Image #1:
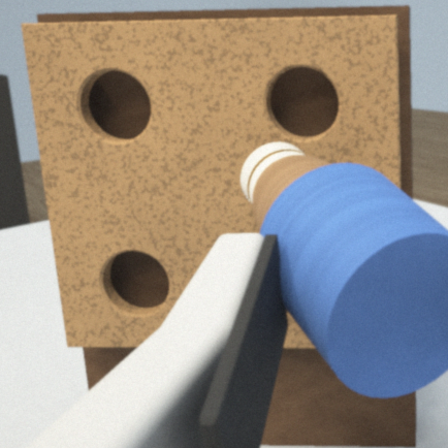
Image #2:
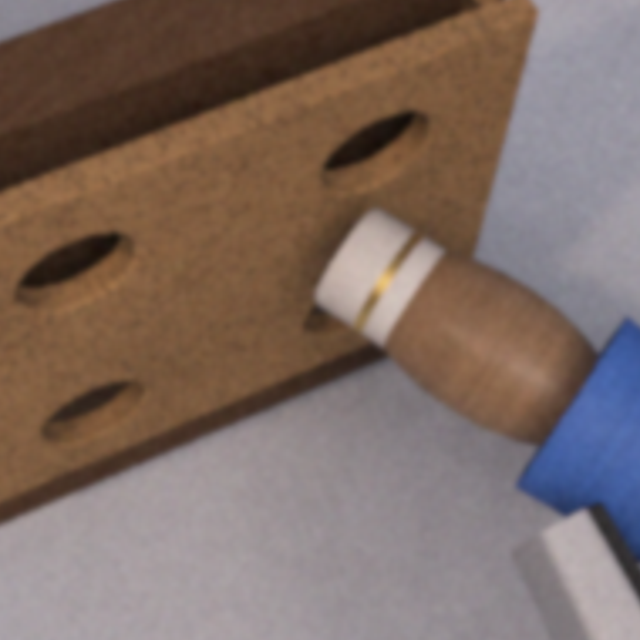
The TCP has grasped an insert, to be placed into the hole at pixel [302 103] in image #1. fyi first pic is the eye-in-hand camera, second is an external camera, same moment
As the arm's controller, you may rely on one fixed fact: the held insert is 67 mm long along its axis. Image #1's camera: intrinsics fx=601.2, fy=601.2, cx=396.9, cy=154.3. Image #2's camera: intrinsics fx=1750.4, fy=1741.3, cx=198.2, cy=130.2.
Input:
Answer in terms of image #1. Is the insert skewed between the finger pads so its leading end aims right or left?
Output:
left
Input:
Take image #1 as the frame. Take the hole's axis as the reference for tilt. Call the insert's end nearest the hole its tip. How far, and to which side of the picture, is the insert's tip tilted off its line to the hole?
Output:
30° to the left
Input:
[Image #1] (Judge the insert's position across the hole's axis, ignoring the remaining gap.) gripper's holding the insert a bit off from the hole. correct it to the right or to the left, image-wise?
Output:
to the right
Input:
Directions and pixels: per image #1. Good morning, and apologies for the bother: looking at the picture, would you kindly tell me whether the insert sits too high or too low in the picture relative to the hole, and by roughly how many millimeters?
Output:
Too low, by 16.4 mm
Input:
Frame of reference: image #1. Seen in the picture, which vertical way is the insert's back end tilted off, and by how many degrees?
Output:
Down, 6°
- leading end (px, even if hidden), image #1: [275, 175]
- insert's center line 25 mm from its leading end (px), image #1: [311, 213]
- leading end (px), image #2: [345, 253]
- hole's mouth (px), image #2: [377, 154]
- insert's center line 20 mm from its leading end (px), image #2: [461, 329]
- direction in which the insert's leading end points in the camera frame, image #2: [-0.82, -0.53, 0.22]
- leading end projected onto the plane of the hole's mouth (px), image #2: [330, 228]
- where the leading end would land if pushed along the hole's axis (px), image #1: [279, 170]
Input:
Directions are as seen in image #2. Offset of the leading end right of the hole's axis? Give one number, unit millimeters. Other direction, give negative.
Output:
-11.3
